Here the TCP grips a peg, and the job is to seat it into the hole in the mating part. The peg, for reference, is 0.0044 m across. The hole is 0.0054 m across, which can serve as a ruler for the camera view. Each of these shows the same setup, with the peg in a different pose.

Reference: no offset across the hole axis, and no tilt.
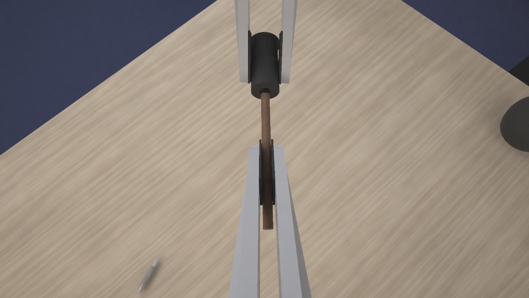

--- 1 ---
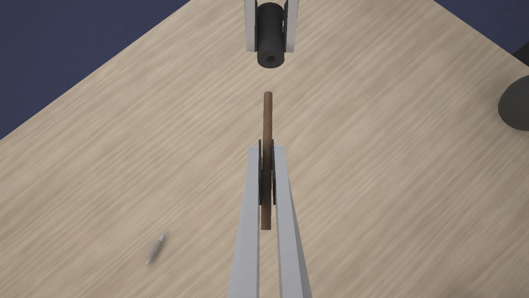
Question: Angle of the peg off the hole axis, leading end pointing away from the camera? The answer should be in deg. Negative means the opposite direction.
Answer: 0
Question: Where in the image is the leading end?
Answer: x=268, y=93
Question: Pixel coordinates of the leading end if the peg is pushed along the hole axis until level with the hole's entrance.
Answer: x=267, y=58
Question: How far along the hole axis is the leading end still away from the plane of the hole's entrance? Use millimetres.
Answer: 22.0 mm

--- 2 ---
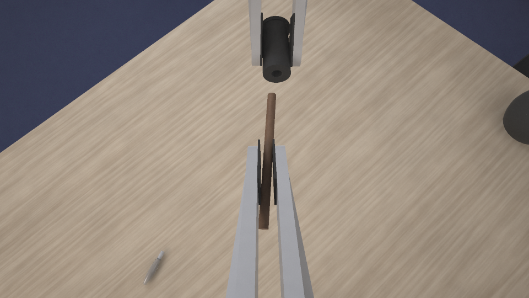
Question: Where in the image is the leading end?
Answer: x=271, y=95
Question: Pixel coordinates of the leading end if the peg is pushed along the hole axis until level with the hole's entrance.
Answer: x=271, y=76
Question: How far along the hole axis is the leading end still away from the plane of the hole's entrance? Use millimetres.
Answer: 11.9 mm

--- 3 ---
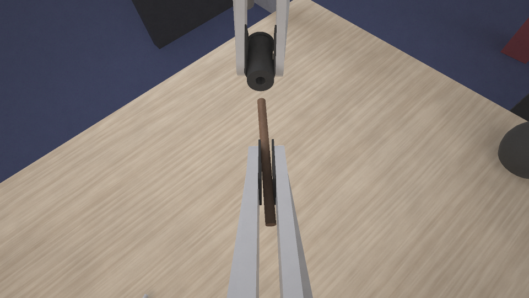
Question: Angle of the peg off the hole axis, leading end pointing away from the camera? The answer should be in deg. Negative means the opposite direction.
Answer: -1
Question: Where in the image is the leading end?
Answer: x=261, y=100
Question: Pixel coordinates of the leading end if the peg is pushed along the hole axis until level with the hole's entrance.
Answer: x=261, y=86
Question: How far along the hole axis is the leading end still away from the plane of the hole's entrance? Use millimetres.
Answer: 11.0 mm
